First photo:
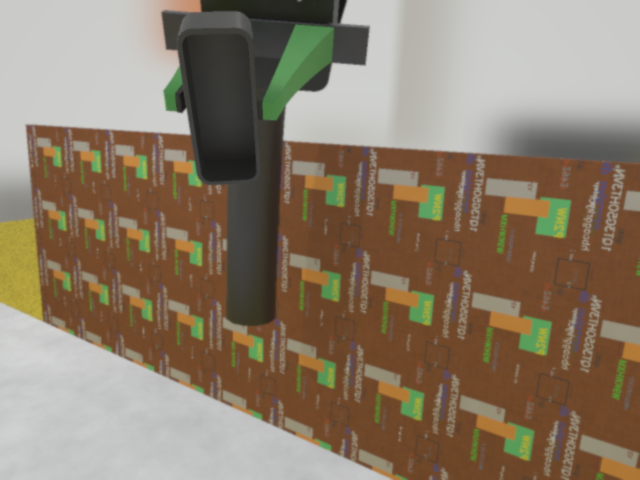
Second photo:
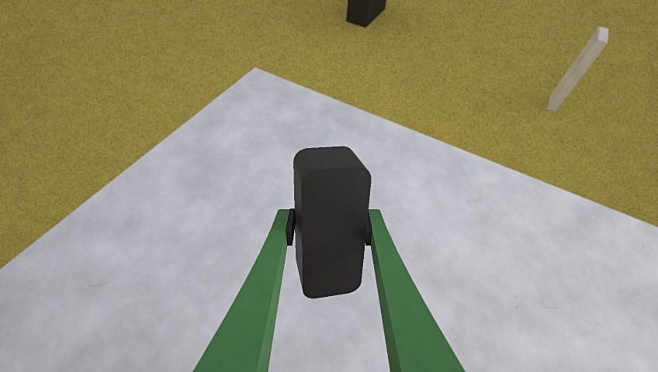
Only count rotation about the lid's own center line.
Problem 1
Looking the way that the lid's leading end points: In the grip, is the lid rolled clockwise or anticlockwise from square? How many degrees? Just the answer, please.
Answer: 1.6° clockwise

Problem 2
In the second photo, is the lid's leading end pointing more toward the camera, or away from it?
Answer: away

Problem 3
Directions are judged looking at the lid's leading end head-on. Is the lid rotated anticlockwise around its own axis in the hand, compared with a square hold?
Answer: yes

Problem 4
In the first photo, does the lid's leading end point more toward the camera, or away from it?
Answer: toward

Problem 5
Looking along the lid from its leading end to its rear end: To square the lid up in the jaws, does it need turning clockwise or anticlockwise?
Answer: clockwise
